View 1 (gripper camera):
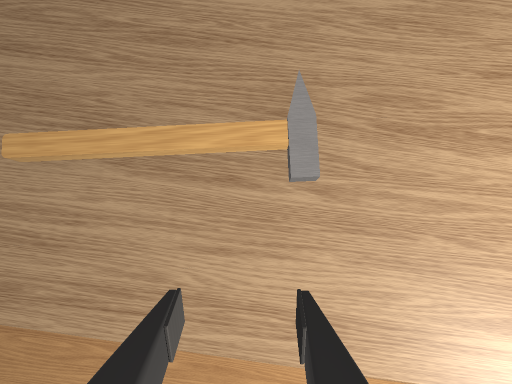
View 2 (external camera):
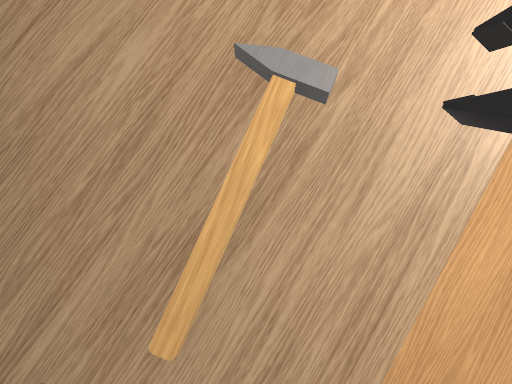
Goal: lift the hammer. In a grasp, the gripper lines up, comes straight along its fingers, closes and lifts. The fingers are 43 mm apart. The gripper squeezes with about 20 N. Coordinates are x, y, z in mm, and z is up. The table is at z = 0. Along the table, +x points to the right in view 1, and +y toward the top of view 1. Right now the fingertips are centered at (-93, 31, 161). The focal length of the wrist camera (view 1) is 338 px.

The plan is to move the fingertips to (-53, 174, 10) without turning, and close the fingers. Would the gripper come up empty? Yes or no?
No

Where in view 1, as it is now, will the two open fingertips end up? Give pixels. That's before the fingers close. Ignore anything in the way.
(275, 99) and (325, 98)

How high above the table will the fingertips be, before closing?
10 mm
